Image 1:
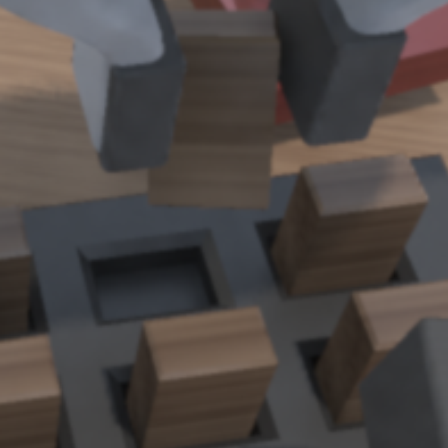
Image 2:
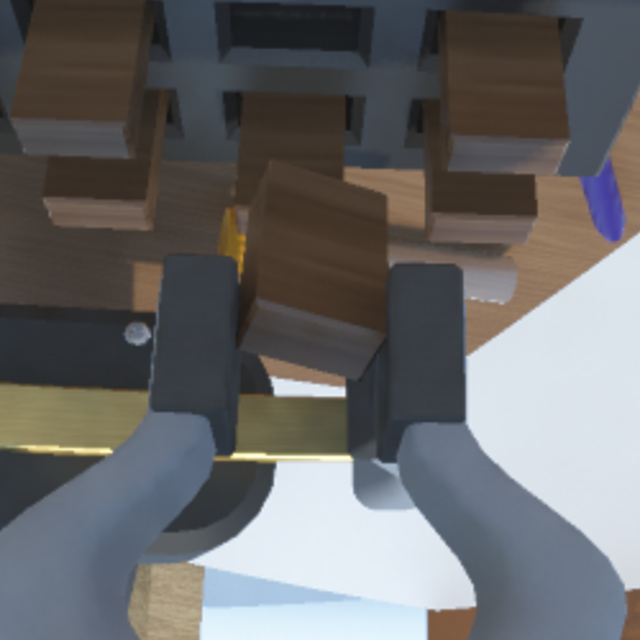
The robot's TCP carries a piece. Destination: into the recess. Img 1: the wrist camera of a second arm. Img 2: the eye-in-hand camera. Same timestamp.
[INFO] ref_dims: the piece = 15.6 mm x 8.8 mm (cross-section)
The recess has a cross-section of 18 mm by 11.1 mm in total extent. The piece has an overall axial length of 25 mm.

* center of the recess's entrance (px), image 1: (154, 276)
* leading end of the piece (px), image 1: (208, 192)
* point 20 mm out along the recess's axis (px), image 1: (170, 199)
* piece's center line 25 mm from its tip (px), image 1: (214, 24)
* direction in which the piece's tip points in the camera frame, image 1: [0.09, 0.84, 0.54]
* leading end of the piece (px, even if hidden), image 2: (317, 198)
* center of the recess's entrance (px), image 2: (294, 36)
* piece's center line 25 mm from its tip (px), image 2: (309, 343)
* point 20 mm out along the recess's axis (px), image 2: (287, 161)
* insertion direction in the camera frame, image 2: [0.03, -0.86, 0.50]
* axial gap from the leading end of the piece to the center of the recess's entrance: 23.9 mm
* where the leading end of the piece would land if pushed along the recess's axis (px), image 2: (323, 47)
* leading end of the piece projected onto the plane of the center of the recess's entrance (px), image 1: (184, 284)
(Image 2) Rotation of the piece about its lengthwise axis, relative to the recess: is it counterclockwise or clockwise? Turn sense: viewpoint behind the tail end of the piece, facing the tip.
clockwise
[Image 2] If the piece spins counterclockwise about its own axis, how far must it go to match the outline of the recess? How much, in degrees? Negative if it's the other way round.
18
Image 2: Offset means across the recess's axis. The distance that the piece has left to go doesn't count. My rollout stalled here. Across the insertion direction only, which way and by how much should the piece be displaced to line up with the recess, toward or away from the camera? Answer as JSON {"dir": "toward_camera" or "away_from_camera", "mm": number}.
{"dir": "toward_camera", "mm": 2.2}
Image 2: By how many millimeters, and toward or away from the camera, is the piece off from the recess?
2.2 mm away from the camera.
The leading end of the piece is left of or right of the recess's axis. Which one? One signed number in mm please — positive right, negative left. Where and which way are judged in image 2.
4.2
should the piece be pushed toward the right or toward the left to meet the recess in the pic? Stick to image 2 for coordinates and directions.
toward the left
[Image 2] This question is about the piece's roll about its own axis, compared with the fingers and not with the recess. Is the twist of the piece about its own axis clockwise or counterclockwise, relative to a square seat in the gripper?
clockwise
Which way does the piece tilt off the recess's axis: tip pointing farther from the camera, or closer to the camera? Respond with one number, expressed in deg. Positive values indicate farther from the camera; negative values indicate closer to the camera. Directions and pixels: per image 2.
21
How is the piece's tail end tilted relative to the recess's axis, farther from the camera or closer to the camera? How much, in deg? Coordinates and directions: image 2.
closer, 21°
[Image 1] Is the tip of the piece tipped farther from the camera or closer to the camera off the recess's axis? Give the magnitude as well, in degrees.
closer, 19°
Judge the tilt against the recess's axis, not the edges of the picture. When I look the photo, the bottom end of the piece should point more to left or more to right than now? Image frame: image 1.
left
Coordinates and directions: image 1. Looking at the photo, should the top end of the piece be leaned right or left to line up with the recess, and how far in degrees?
Right, 9°
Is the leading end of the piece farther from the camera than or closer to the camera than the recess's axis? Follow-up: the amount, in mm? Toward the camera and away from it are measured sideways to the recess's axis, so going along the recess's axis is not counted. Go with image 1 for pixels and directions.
closer, 0.3 mm
